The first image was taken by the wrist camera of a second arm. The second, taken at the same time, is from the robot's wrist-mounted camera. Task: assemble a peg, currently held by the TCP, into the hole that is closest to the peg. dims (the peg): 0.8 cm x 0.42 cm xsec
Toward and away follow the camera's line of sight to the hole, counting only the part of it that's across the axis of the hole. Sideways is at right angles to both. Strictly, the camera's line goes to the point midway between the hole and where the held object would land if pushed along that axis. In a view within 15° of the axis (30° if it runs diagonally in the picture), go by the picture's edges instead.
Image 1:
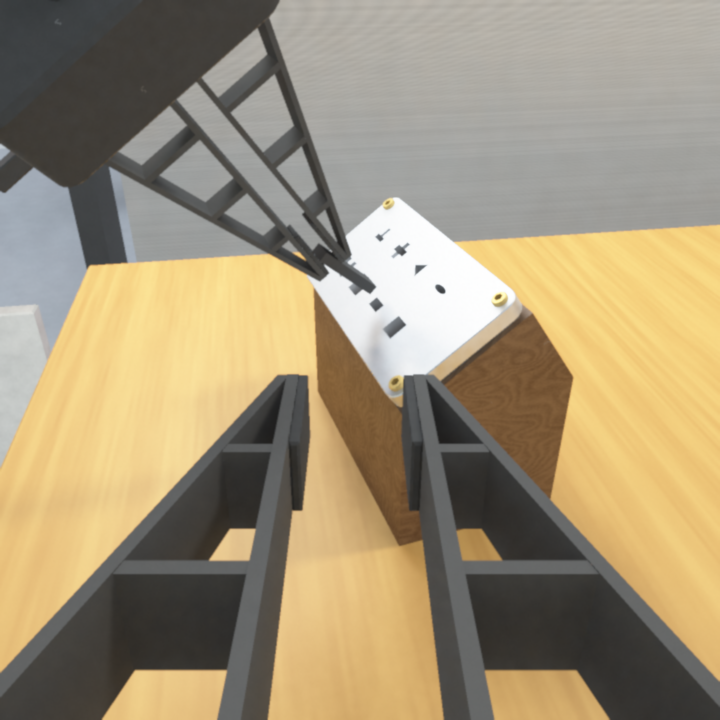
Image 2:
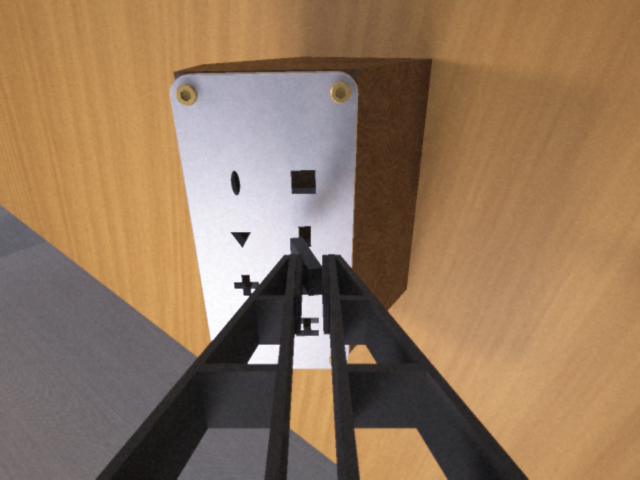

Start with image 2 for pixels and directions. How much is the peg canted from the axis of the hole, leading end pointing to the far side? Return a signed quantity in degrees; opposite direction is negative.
10
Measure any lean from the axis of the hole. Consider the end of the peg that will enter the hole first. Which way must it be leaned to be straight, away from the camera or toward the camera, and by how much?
Toward the camera, 10°
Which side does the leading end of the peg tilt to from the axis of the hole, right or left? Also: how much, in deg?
left, 12 deg
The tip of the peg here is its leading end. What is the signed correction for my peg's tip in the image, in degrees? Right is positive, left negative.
12°
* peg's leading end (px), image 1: [369, 285]
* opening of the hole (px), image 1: [376, 304]
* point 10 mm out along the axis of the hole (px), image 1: [362, 288]
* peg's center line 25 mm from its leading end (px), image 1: [327, 257]
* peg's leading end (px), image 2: [296, 248]
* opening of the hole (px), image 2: [304, 236]
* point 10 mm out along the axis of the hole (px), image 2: [304, 249]
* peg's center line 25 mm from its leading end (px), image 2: [312, 276]
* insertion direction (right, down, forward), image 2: [0.00, -0.46, 0.89]
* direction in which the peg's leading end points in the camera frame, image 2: [-0.22, -0.30, 0.93]
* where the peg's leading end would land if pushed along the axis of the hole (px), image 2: [297, 237]
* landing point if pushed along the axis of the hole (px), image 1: [381, 300]
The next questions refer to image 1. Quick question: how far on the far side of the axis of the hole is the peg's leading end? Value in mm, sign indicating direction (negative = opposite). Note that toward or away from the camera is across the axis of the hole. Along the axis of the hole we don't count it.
0.1
